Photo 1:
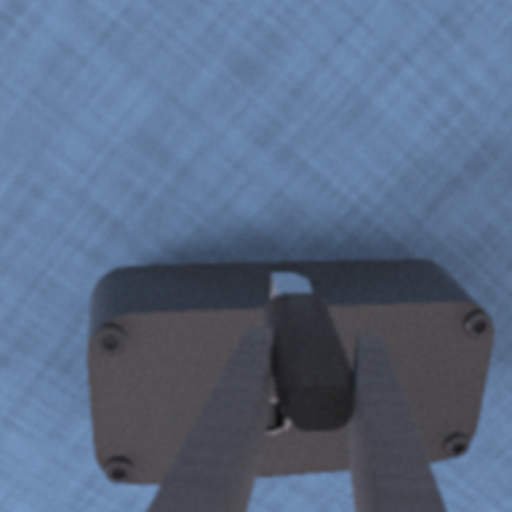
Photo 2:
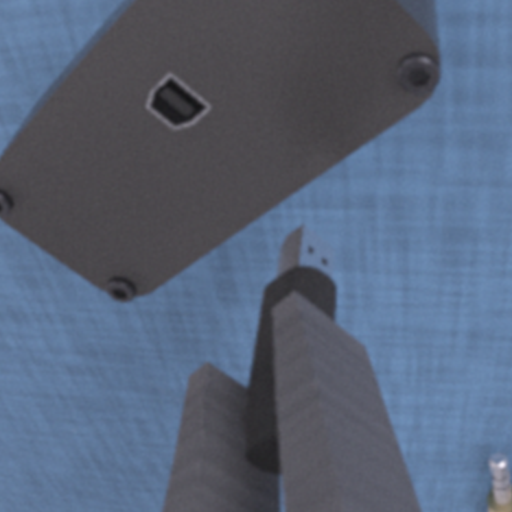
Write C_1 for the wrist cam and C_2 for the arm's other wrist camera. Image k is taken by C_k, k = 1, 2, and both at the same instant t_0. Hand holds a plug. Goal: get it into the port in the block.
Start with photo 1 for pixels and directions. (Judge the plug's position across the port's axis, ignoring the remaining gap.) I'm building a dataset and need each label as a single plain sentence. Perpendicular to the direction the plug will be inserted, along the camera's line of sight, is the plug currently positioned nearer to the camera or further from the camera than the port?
It is positioned nearer to the camera.
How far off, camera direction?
31 mm too close to the camera.
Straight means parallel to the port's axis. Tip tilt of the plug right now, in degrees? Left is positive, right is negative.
-5°
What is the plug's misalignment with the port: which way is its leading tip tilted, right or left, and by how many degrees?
Right, 5 degrees
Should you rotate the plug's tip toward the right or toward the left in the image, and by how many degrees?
Toward the left, 5°
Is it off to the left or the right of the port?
right
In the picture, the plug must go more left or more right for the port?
More left
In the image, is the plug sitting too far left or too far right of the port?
Right
